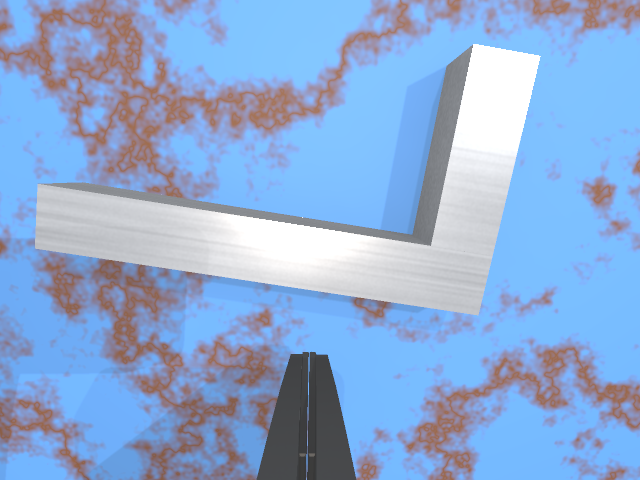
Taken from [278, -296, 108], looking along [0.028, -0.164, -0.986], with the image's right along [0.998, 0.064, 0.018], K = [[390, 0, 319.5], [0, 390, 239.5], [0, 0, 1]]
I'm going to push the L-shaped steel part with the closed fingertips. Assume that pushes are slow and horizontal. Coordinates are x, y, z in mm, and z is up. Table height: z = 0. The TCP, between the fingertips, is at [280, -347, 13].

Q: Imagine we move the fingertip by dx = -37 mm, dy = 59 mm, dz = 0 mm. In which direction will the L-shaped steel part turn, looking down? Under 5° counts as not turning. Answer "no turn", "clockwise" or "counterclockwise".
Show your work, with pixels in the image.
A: The push goes from [308, 373] to [163, 132].
In the image, it goes mostly up.
The center of mass is at [328, 219].
The push's line passes left of the center of mass.
Pushing up, left of the center of mass, turns it clockwise.
Answer: clockwise
